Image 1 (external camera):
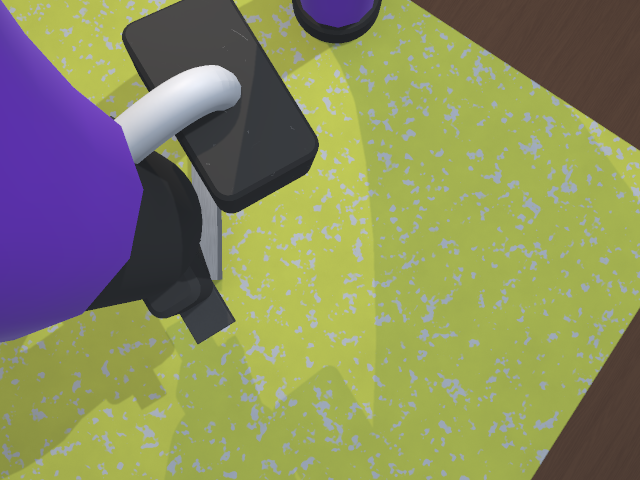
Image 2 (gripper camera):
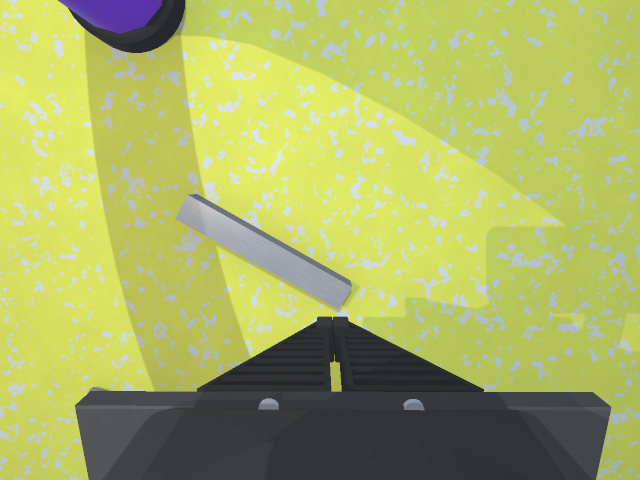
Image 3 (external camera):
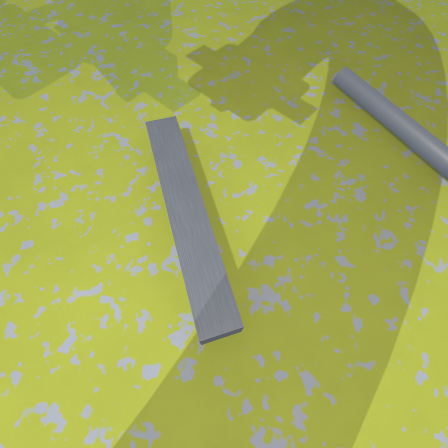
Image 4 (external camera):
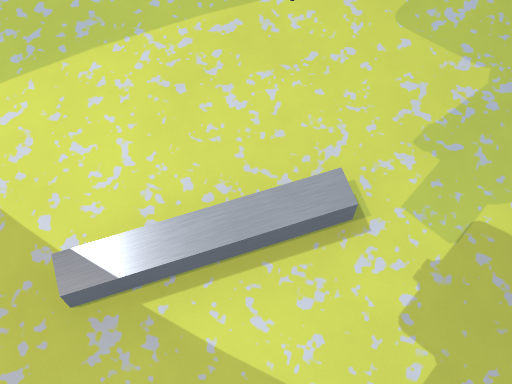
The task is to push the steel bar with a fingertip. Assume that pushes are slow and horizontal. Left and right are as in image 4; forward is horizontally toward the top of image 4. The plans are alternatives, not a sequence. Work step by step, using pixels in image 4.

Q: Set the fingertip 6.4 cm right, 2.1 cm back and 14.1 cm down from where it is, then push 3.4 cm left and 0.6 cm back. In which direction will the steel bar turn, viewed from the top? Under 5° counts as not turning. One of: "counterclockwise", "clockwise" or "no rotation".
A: Center of mass: (209, 235)
Path: (396, 207) to (335, 217)
The line of the push goes through the center of mass.
That leaves almost no lever to turn it.
Answer: no rotation

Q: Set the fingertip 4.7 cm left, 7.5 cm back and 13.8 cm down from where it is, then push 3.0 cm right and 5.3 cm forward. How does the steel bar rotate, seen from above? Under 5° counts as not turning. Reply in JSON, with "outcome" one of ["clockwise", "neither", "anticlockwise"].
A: Center of mass: (209, 235)
Path: (189, 300) to (249, 205)
Looking along the push, its line passes 1.1 cm right of the center of mass.
Pushing on the right turns it counterclockwise.
Answer: {"outcome": "anticlockwise"}

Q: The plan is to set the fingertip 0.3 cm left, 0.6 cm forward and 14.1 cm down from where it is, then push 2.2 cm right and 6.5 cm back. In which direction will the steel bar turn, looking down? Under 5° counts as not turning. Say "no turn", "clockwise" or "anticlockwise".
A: Center of mass: (209, 235)
Path: (273, 164) to (316, 273)
Looking along the push, its line passes 4.7 cm left of the center of mass.
Pushing on the left turns it clockwise.
Answer: clockwise

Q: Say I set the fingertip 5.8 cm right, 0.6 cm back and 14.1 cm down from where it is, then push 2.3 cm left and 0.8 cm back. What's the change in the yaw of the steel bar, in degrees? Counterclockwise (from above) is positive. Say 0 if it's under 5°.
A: Center of mass: (209, 235)
Path: (382, 183) to (342, 195)
Looking along the push, its line passes 0.1 cm left of the center of mass.
That leaves almost no lever to turn it.
Answer: 0

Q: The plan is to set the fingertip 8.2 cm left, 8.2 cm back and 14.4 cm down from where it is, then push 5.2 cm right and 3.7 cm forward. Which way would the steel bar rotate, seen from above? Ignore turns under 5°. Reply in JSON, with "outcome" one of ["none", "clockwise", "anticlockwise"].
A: Center of mass: (209, 235)
Path: (120, 317) to (225, 250)
Looking along the push, its line passes 1.1 cm right of the center of mass.
The fingertip meets that side 74° from head-on, so it slides along it, and the force ends up near the center of mass.
Answer: {"outcome": "none"}

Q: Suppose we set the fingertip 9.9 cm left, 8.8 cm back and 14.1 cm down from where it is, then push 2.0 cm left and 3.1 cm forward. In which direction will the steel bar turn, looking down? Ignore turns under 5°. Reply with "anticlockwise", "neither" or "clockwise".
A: Center of mass: (209, 235)
Path: (85, 327) to (54, 267)
Looking along the push, its line passes 7.8 cm left of the center of mass.
Pushing on the left turns it clockwise.
Answer: clockwise
